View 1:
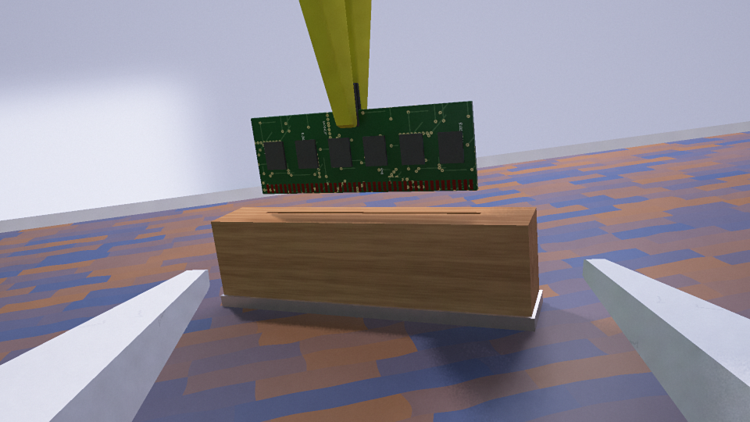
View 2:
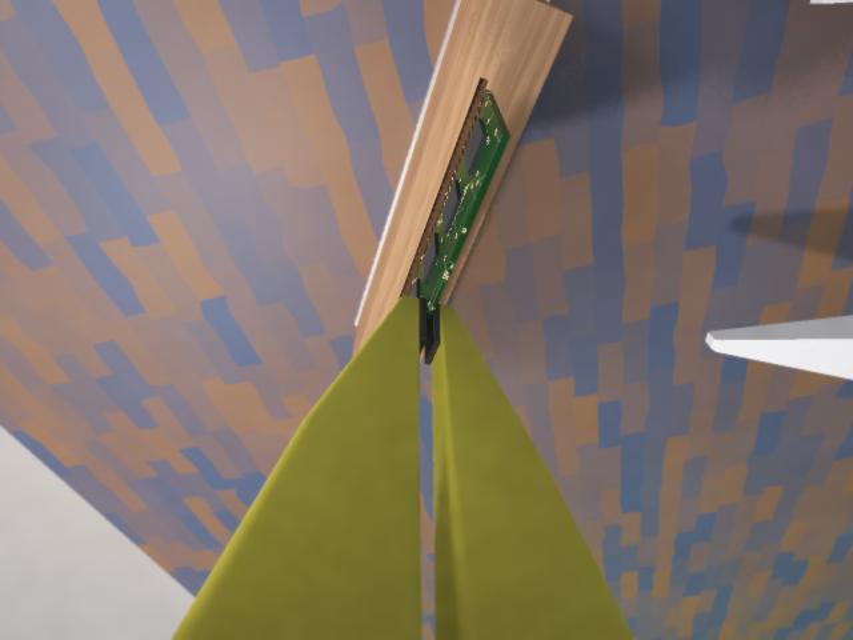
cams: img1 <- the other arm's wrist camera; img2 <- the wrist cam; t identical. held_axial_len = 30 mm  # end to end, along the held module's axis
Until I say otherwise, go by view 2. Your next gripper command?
It's lined up and straight, so push it straight in.
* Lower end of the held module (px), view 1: (362, 192)
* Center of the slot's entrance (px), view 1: (365, 212)
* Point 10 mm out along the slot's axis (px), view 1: (362, 186)
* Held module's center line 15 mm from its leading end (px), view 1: (357, 152)
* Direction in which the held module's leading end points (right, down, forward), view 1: [0.11, 0.96, 0.24]
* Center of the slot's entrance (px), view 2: (425, 237)
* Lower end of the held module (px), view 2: (425, 252)
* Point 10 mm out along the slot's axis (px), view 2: (425, 255)
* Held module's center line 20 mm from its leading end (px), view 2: (426, 295)
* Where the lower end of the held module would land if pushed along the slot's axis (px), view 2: (425, 238)
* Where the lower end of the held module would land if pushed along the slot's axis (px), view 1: (364, 212)
